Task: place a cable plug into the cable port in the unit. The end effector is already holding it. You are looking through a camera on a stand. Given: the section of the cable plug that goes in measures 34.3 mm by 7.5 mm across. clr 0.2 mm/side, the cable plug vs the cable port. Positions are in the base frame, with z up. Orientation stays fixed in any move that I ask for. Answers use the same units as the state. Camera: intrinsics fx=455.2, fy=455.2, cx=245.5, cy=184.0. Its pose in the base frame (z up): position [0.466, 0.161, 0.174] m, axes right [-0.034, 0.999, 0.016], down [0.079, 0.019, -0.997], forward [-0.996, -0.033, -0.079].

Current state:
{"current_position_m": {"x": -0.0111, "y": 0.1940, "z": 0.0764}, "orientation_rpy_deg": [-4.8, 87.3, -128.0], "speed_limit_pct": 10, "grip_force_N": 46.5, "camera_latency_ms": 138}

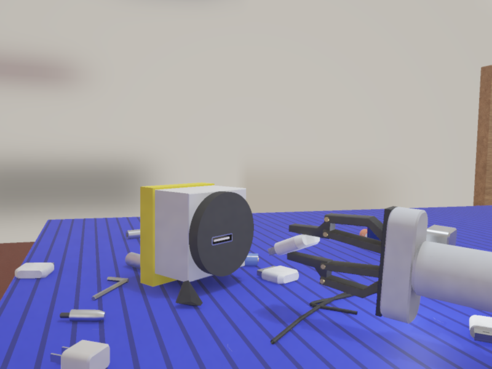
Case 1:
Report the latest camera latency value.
138 ms
